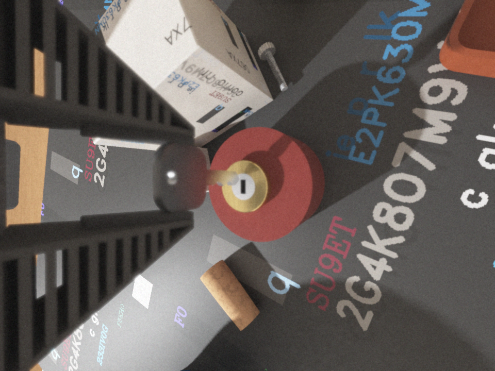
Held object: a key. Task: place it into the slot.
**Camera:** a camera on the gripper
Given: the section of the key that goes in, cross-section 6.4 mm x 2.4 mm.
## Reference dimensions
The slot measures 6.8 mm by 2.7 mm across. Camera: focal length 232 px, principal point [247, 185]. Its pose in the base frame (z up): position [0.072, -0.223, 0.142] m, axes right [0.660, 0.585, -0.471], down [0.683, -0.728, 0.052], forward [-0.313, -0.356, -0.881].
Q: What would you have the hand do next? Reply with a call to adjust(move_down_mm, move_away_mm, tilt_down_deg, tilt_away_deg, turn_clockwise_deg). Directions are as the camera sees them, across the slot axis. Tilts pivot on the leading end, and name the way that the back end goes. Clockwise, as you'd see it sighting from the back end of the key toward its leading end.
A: adjust(4.1, -1.5, 2, 1, 0)

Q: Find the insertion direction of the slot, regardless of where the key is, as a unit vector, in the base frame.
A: [0.00, 0.00, -1.00]

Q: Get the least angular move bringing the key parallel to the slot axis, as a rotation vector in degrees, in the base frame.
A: [2, 0, 0]

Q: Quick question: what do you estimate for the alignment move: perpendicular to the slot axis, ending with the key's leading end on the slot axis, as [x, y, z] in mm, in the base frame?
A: [4.0, -1.7, 0.0]

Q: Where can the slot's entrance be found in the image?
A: [243, 186]

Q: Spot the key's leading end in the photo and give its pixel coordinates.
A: [236, 178]

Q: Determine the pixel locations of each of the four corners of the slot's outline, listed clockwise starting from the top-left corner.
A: [240, 179], [245, 179], [245, 194], [240, 193]

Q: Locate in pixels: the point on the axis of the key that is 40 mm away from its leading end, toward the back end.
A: [172, 177]

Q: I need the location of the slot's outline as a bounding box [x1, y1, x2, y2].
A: [240, 179, 245, 194]

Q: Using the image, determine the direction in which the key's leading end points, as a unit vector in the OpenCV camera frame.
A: [0.45, -0.02, 0.89]

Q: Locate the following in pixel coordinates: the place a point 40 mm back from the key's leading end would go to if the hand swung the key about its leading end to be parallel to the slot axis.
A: [170, 181]

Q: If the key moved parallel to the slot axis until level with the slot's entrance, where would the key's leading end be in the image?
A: [239, 178]
